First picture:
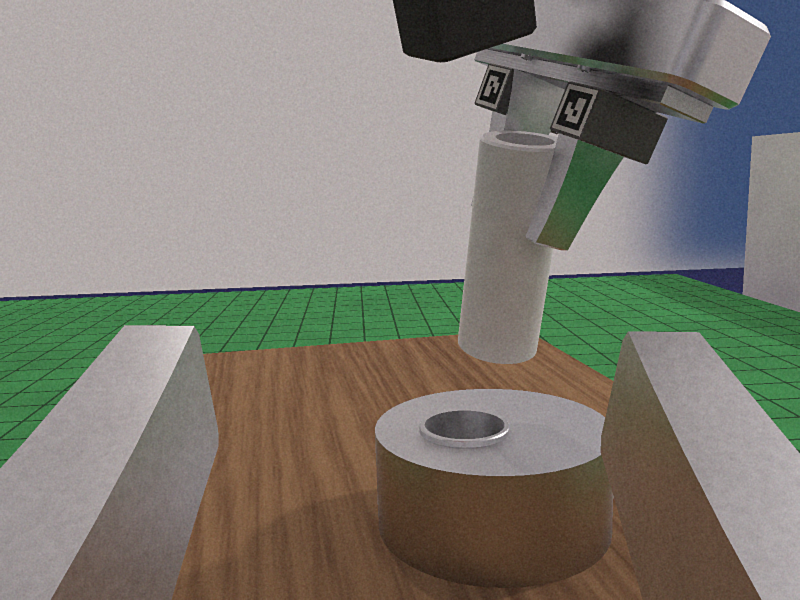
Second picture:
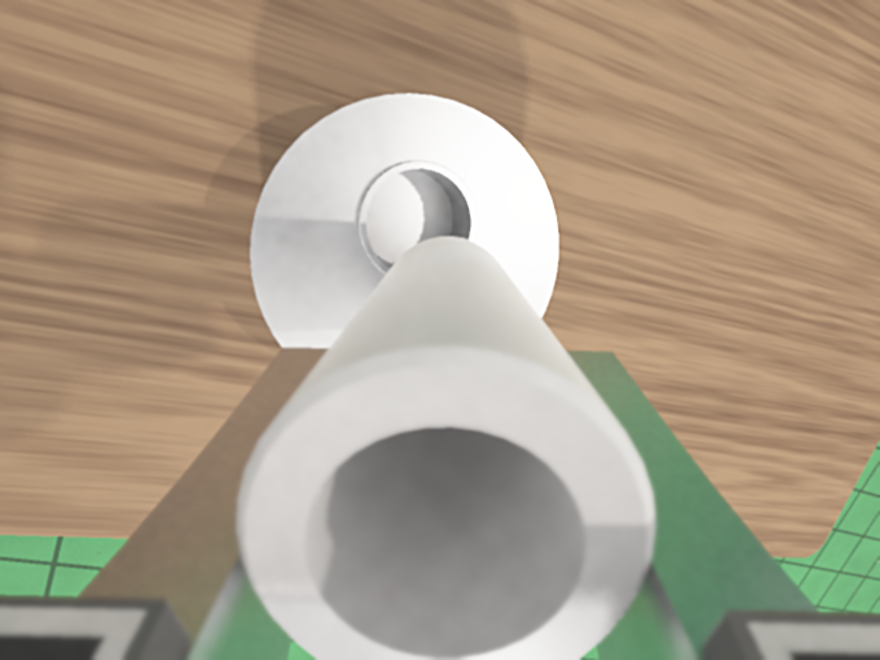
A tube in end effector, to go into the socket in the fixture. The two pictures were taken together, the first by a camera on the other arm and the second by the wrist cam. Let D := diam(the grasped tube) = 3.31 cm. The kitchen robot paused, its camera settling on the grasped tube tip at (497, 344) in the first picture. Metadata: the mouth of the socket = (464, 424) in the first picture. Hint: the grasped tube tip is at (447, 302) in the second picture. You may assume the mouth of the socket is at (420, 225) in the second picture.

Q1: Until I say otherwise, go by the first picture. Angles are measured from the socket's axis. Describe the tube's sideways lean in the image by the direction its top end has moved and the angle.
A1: Right, 7°
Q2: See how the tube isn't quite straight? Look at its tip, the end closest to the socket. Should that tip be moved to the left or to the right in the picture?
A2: Right
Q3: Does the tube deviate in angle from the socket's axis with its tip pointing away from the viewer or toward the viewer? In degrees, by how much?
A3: away, 13 degrees
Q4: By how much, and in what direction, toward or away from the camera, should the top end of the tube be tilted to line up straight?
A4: 13° away from the camera
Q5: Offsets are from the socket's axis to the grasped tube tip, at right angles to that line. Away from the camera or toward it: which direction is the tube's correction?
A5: Toward the camera.
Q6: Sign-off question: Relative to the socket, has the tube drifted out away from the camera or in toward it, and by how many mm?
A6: Out away from the camera, 8.9 mm
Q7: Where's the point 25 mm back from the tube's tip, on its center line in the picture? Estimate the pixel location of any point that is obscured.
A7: (504, 289)
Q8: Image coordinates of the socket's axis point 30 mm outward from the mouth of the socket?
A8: (463, 354)
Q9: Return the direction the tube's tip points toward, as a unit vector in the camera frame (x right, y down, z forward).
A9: [-0.06, 0.91, 0.41]
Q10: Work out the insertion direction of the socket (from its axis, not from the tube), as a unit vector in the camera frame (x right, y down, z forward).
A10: [0.03, 0.98, 0.18]
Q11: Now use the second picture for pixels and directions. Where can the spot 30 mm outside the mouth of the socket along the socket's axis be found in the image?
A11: (444, 235)
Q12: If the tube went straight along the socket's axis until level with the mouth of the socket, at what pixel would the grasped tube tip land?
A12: (421, 277)
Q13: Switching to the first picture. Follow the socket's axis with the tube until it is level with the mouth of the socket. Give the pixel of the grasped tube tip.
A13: (497, 417)
